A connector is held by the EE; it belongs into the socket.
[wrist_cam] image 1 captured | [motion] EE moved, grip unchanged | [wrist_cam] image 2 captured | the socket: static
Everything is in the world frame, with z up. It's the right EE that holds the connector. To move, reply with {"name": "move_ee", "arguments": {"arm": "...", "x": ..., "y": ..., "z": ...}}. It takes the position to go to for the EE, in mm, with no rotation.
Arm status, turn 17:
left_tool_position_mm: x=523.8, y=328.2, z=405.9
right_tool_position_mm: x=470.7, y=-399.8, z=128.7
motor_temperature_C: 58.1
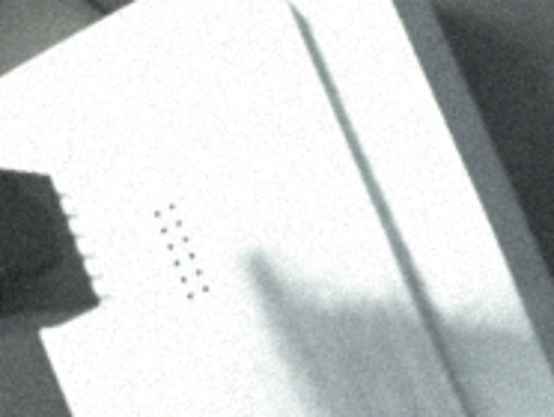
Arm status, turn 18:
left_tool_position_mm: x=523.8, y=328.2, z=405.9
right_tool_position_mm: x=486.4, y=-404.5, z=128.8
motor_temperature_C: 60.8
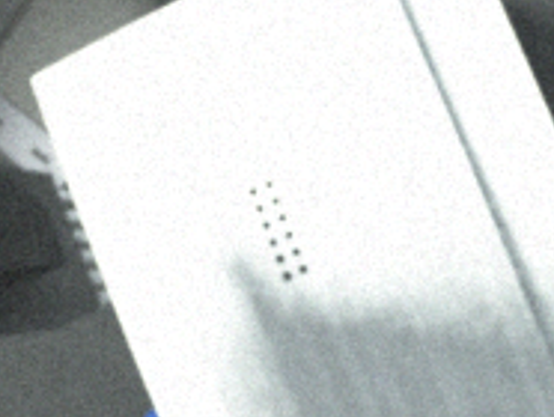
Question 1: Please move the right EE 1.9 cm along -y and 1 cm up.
{"name": "move_ee", "arguments": {"arm": "right", "x": 486.4, "y": -423.5, "z": 138.8}}

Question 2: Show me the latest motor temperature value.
60.8 C
